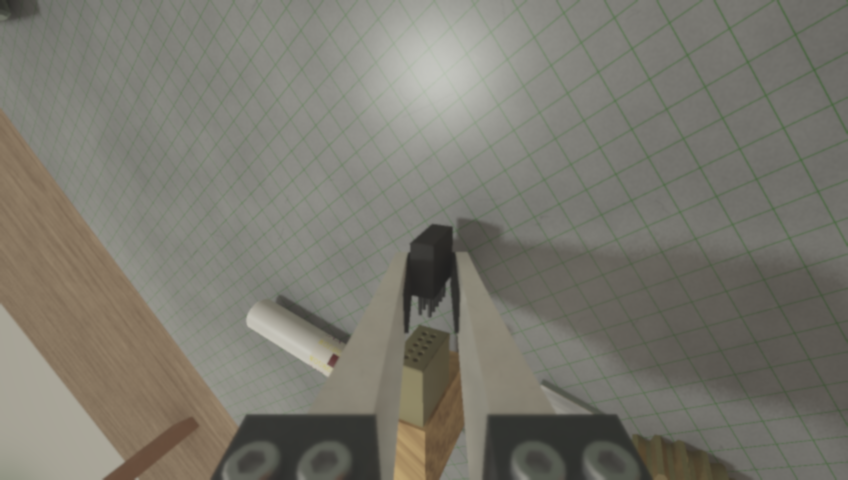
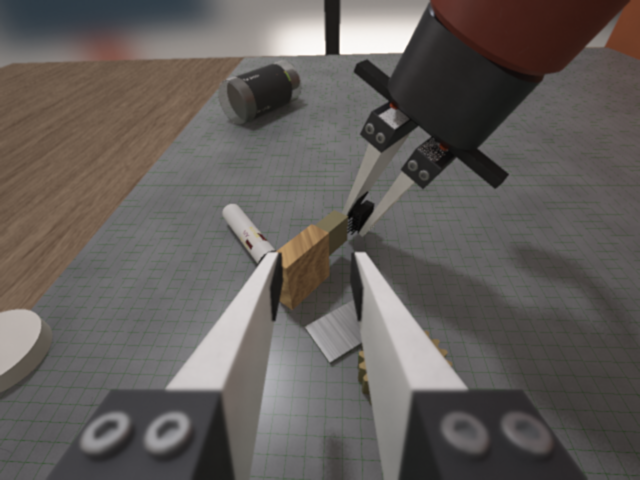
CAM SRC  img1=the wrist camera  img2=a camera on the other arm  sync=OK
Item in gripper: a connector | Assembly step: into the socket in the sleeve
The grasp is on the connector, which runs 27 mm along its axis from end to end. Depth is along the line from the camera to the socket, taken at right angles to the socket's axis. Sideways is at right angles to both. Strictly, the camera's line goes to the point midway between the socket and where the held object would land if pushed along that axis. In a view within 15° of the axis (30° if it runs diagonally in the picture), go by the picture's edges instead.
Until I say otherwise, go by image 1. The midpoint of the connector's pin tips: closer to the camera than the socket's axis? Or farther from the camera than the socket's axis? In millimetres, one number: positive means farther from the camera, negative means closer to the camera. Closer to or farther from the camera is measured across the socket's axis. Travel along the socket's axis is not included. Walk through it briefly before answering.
Image 1: leading end at (432, 305), socket at (420, 345)
Image 2: leading end at (350, 227), socket at (341, 225)
Let g be the gap along the axis, d the offset away from image 1's camera, and s the offset to the right in image 1
s ≈ 4.3 mm
In image 1 it looks 13.9 mm out along the axis: 0.79 g + 0.62 d - 0.01 s = 13.9
In image 2 it looks 4.4 mm out along the axis: 0.78 g - 0.61 d + 0.11 s = 4.4
Solving: g = 11.3 mm, d = 8.1 mm
Answer: +8.1
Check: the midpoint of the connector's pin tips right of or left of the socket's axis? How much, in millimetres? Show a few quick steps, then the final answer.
Leading end at (432, 305), socket at (420, 345)
Gap along the axis ≈ 11.4 mm
Pushed straight in, it lands at (432, 331)
Its miss has a component of 12.0 px right
Scale that way ≈ 2.8 px/mm
Offset = 12.0 / 2.8 = 4.3 mm
Answer: Right, 4.3 mm
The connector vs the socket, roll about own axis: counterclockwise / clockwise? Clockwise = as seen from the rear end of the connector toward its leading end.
Counterclockwise
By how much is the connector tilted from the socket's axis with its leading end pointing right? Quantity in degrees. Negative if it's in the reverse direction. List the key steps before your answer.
Leading end at (432, 305)
20 mm back along its center line: (432, 254)
If it were straight, that would be at (432, 254)
The difference has a component of 0.0 px right
At about 2.99 px/mm, that's 0.0 / 2.99 = 0.0 mm
Its rear end leans asin(0.0 / 20) = 0° that way
Answer: 0
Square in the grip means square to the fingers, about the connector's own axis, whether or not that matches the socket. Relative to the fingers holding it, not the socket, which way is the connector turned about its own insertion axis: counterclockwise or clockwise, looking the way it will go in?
Clockwise
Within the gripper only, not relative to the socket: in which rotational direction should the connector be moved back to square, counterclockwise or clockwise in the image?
Counterclockwise
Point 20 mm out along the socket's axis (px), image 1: (419, 296)
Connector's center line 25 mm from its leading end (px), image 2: (367, 211)
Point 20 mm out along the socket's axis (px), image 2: (356, 212)
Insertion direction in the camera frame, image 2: [-0.65, 0.54, -0.54]
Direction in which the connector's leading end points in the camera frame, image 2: [-0.65, 0.54, -0.54]
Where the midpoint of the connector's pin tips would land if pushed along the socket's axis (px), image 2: (341, 234)
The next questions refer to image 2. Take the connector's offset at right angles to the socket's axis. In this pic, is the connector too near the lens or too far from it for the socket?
Too far
